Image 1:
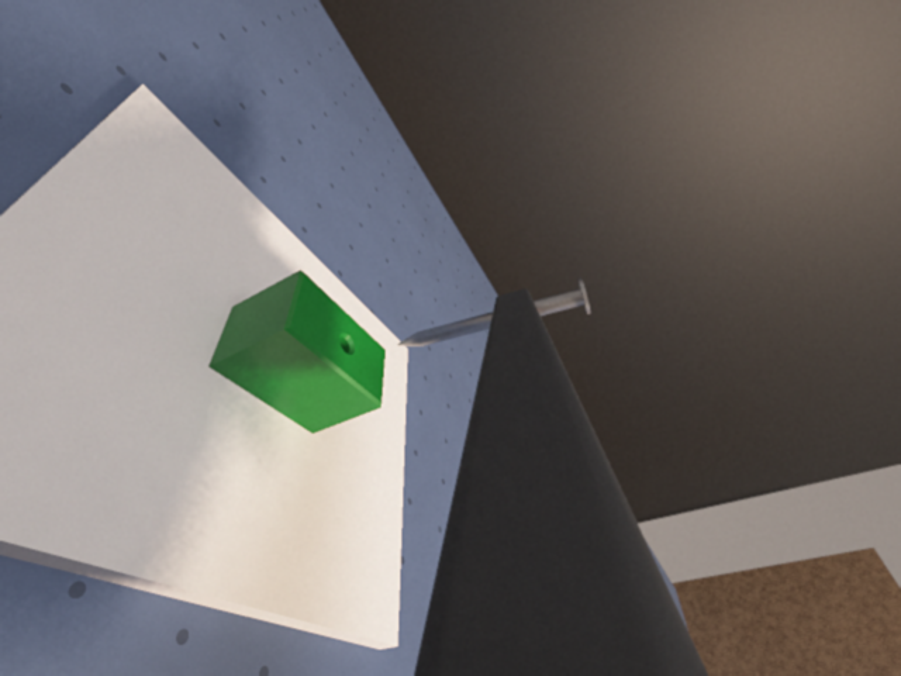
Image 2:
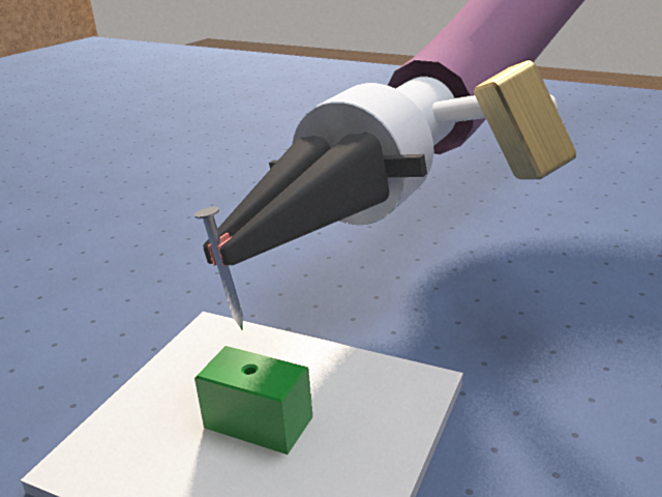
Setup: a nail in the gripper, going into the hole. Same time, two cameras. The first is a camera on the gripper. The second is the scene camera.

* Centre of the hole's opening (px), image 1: [347, 343]
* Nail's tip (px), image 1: [398, 344]
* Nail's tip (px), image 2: [242, 330]
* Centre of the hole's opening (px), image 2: [249, 369]
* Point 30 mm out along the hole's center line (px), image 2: [242, 316]
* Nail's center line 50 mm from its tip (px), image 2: [212, 233]
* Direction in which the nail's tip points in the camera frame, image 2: [0.21, 0.90, 0.39]
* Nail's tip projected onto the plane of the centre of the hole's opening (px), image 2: [246, 360]
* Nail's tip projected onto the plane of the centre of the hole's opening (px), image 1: [354, 363]
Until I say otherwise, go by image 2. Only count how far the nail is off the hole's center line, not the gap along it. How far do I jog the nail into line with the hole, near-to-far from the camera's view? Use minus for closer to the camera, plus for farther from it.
-7.0 mm
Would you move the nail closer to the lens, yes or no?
Yes
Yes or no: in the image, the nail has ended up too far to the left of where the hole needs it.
Yes
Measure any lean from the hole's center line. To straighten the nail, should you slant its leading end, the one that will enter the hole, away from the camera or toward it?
away
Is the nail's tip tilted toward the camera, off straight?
Yes.
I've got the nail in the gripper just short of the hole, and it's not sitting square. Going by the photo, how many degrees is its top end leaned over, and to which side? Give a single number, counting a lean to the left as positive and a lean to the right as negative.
7.8°
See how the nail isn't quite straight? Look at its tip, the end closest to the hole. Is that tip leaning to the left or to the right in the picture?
Right
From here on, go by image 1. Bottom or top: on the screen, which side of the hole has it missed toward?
bottom
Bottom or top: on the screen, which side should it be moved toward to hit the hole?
top
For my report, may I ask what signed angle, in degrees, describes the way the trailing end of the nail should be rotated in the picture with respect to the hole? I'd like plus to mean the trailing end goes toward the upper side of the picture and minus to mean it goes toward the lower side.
+8.3°
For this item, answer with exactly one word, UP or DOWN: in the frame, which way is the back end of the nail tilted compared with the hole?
DOWN
